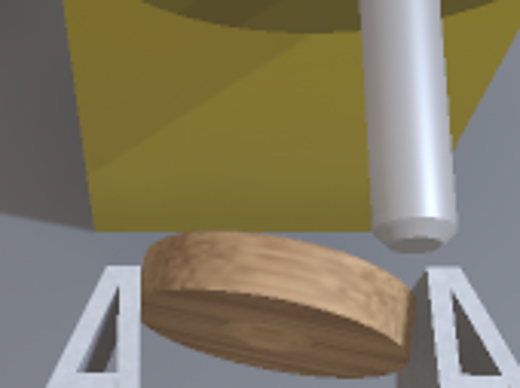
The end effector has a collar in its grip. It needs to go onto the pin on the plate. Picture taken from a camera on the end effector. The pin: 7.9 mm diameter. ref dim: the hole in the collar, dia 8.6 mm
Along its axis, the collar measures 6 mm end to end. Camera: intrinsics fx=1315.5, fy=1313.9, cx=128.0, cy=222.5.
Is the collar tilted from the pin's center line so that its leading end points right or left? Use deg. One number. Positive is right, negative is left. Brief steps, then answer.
Leading end at [279, 280]
10 mm back along its center line: [259, 383]
If it were straight, that would be at [282, 386]
The difference has a component of 22.7 px left
At about 11.06 px/mm, that's 22.7 / 11.06 = 2.1 mm
Its tail end leans asin(2.1 / 10) = 12° that way, so its leading end points right
=> +12
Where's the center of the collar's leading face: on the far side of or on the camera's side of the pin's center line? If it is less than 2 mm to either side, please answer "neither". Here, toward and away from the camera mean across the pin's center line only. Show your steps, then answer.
Leading end at [279, 280], pin at [415, 245]
Gap along the axis ≈ 3.9 mm
Pushed straight on, it lands at [278, 241]
Its miss has a component of 10.2 px towards the camera
Scale that way ≈ 3.36 px/mm
Offset = 10.2 / 3.36 = 3.0 mm
=> camera's side
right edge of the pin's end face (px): [442, 244]
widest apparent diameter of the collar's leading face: 276 px
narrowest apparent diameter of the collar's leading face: 82 px
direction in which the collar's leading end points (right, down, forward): [0.22, -0.92, 0.32]
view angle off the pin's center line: 72 deg
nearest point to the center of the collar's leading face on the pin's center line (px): [418, 284]
